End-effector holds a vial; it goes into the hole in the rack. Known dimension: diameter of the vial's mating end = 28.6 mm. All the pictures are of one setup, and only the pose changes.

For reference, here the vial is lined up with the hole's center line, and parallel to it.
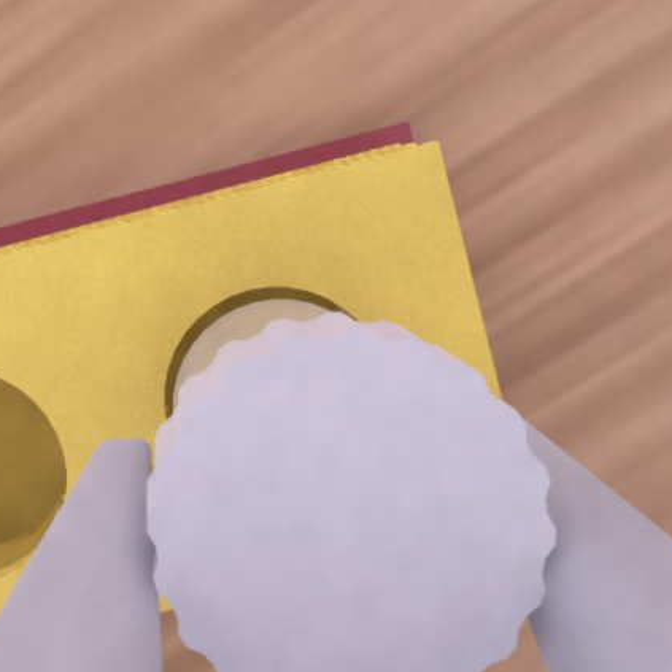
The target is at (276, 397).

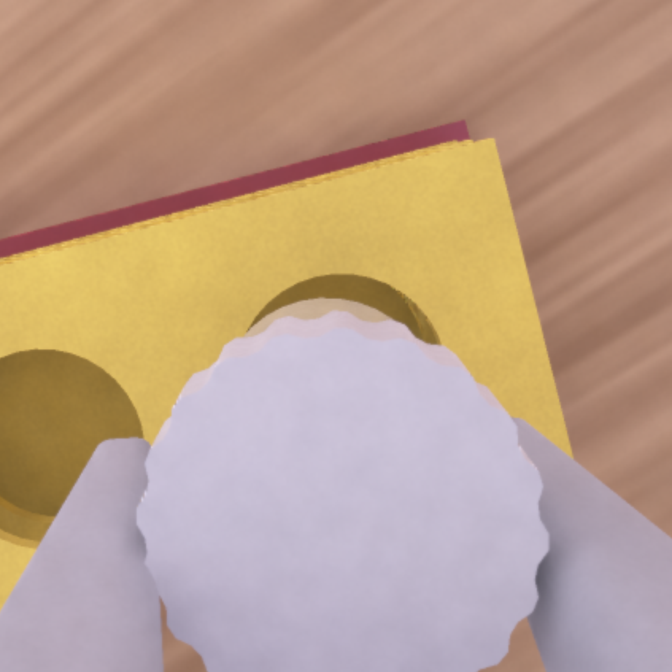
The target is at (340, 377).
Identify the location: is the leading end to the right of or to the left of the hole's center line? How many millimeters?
4.0 mm left
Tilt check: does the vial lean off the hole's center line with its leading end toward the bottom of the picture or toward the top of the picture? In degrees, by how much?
0°
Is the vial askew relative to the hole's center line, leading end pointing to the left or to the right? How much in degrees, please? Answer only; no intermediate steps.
5° right

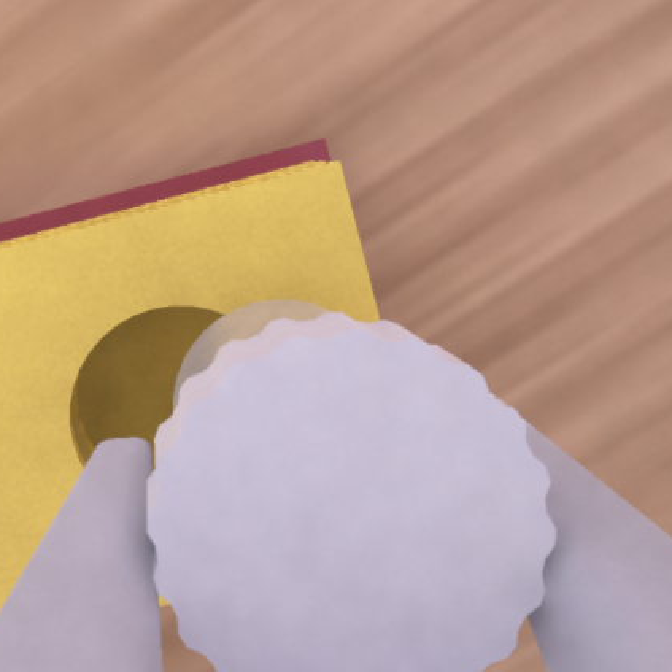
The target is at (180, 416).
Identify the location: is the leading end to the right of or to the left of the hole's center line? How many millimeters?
13.1 mm right
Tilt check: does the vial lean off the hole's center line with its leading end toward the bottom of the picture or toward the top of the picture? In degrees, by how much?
0°
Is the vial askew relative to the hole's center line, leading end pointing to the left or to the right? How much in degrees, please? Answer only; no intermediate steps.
0°

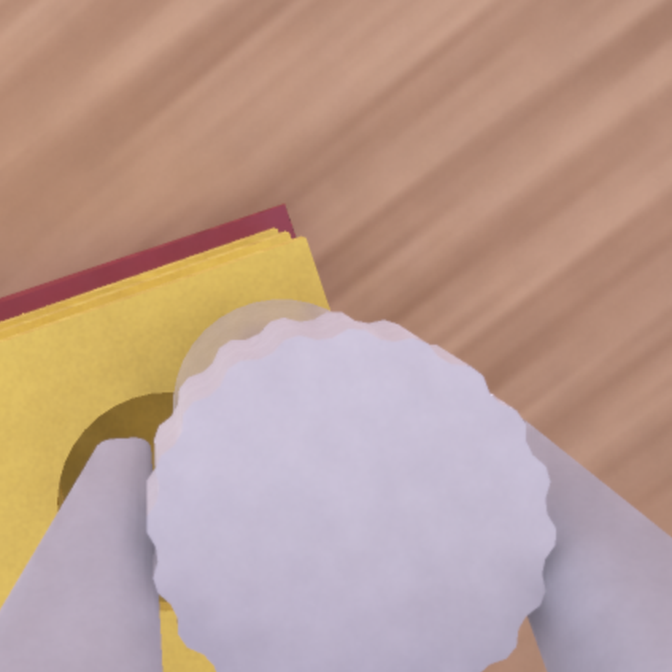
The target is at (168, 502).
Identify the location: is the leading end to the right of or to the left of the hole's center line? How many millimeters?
14.5 mm right
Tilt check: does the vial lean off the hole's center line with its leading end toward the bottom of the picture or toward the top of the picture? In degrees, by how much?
0°
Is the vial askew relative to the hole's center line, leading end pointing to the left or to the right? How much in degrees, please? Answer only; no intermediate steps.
3° right

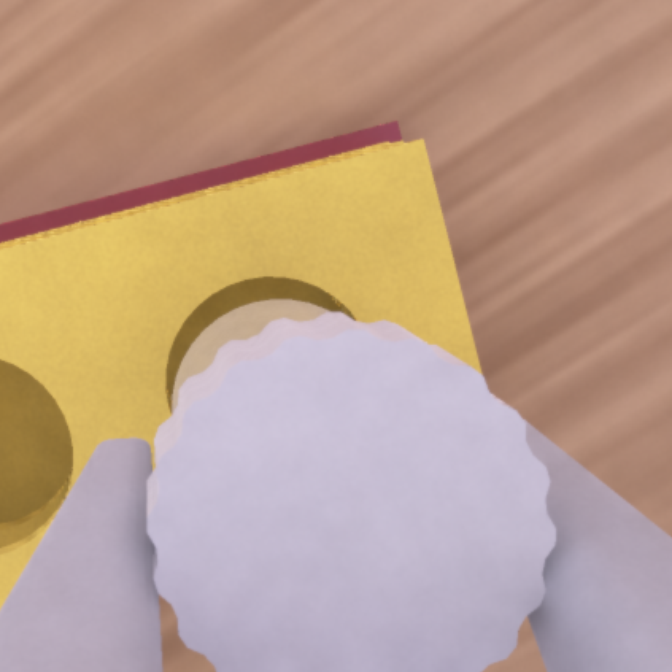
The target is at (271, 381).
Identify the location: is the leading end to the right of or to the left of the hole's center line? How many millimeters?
0.5 mm left
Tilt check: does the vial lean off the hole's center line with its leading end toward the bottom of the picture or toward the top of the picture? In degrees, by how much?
0°
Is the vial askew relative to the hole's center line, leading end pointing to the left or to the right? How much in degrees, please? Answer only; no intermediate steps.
0°

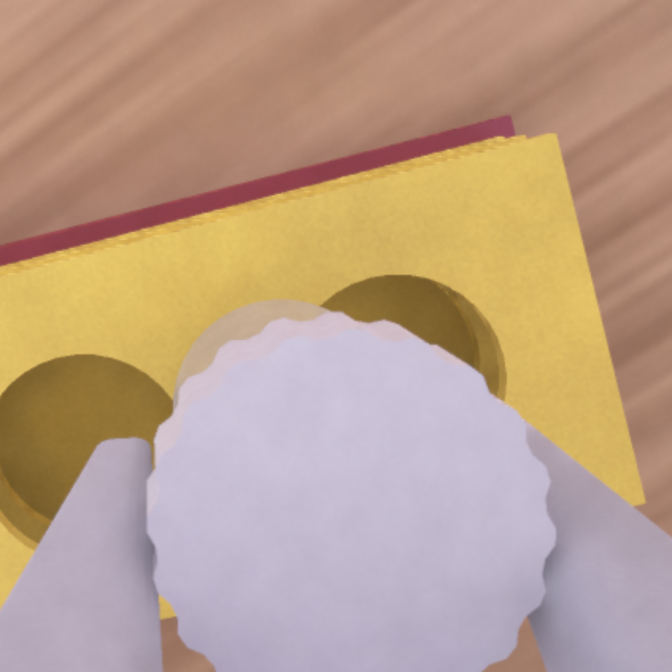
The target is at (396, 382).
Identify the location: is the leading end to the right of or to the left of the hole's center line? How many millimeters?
17.6 mm left
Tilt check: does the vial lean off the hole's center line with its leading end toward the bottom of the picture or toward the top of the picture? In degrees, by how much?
0°
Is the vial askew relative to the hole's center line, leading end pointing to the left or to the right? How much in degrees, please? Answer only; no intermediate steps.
0°
